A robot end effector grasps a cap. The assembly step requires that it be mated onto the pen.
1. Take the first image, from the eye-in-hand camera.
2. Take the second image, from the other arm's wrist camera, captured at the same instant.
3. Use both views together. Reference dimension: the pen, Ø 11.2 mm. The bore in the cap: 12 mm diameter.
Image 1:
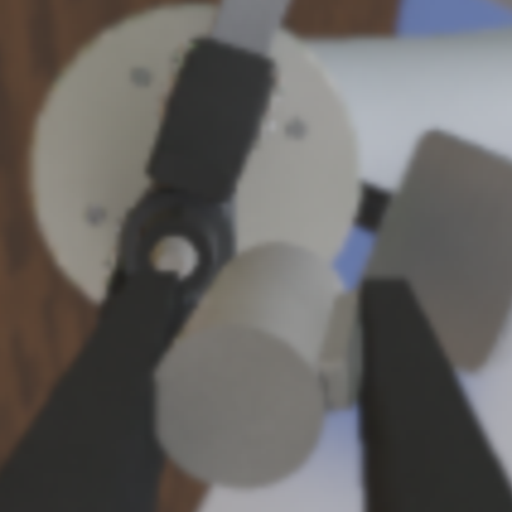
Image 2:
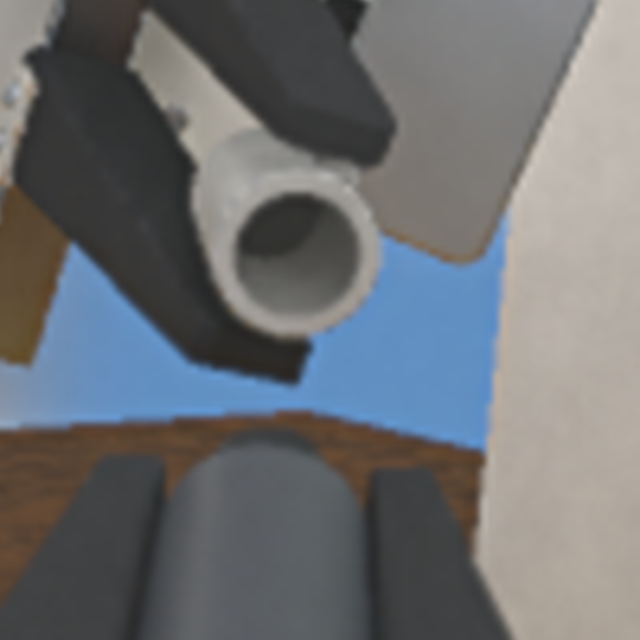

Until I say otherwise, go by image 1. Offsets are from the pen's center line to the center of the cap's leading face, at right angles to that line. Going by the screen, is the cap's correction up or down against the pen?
The correction is up on the screen.
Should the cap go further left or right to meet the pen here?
left
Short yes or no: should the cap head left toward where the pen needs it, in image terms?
Yes
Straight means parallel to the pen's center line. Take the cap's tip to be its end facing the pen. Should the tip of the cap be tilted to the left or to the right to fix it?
The tip should be tilted to the left.
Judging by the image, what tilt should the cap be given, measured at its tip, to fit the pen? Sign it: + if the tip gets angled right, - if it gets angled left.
-9°
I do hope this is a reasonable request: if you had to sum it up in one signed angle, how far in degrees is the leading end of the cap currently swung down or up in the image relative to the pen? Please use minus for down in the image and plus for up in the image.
+5°
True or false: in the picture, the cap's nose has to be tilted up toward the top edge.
False
